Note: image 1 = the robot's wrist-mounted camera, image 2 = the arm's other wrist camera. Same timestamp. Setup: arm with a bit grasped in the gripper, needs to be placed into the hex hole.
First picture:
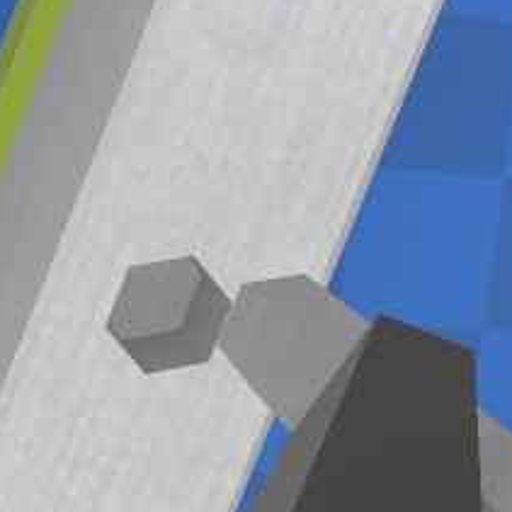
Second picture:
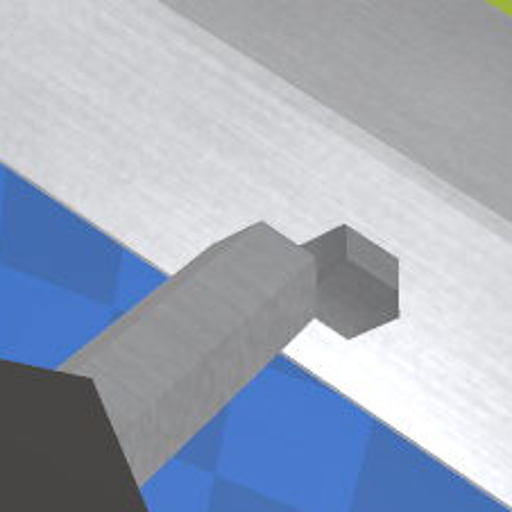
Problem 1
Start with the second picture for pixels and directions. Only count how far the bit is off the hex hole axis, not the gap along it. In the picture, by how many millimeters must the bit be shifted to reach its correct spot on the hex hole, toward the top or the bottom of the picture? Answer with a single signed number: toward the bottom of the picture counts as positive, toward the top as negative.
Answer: +5.1 mm
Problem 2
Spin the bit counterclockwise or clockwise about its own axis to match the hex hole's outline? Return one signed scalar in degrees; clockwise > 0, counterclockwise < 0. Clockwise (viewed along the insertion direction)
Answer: -1
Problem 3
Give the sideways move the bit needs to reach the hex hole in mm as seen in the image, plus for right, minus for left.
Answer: +1.5 mm
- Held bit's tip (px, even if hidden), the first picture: (277,331)
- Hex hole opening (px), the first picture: (169,315)
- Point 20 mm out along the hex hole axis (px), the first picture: (229,383)
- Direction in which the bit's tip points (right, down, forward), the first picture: [-0.36, -0.22, 0.91]
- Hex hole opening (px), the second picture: (346,282)
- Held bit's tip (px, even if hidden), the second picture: (266,277)
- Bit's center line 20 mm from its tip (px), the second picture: (139,389)
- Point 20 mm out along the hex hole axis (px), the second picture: (239,385)
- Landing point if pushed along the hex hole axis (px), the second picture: (333,218)
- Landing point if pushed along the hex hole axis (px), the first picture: (235,292)
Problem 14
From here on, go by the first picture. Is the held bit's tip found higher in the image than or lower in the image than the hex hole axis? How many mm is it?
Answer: Higher, 1.4 mm
